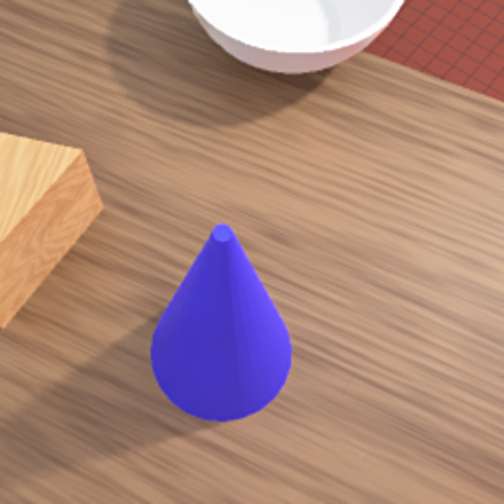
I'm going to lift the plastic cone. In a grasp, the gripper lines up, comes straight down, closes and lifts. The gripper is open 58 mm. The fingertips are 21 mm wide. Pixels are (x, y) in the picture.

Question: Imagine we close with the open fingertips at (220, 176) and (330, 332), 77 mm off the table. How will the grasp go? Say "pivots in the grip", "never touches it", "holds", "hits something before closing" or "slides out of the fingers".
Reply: slides out of the fingers
